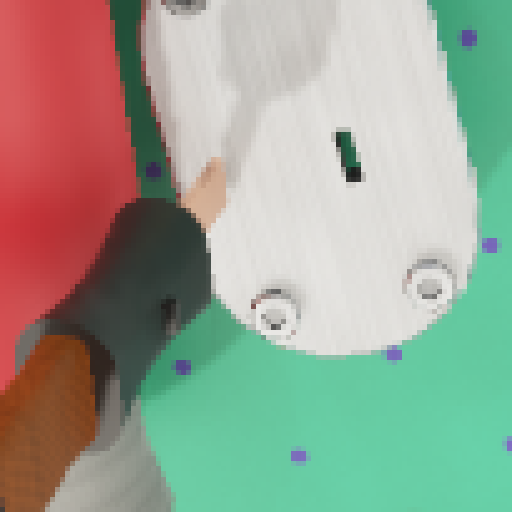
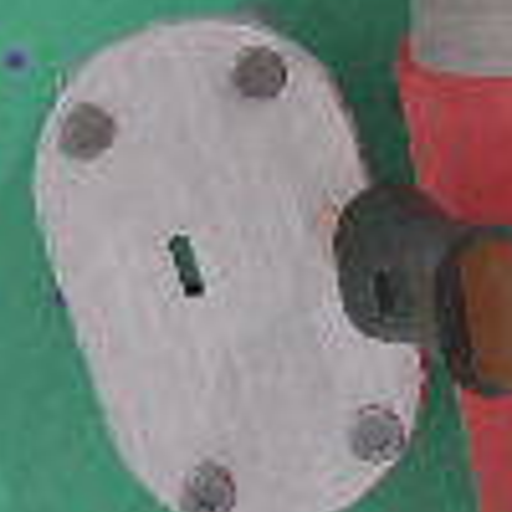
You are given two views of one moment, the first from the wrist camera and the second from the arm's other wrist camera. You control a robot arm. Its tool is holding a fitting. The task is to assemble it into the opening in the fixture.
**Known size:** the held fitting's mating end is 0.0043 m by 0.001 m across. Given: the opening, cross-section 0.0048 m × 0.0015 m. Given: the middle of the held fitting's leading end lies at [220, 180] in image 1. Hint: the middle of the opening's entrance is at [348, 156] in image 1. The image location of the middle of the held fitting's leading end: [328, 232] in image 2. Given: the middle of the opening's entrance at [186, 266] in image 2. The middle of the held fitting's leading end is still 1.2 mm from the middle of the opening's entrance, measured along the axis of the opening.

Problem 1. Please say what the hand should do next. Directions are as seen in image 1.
Tilt the fitting's rear end 14° right and 8° closer to the camera, pivoting on its tip. Twist it 11° counterclockwise, as seen from its rear end. Shift the fitting 10.1 mm right and 3.3 mm closer to the camera. Then guide it straight in.
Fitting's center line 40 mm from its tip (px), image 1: [34, 434]
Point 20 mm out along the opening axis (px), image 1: [342, 249]
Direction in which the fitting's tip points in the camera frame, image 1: [0.45, -0.37, 0.81]
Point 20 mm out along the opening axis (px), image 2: [192, 356]
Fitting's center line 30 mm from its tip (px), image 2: [475, 299]
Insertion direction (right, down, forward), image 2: [-0.15, -0.09, 0.98]
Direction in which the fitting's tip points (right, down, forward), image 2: [-0.39, 0.04, 0.92]
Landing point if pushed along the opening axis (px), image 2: [327, 227]
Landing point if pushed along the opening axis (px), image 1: [221, 175]

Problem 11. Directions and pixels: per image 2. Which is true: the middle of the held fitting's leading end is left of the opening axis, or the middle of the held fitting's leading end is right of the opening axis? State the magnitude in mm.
Right, 10.6 mm

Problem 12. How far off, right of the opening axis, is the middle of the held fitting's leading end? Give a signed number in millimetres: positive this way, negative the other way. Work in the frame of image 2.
+10.6
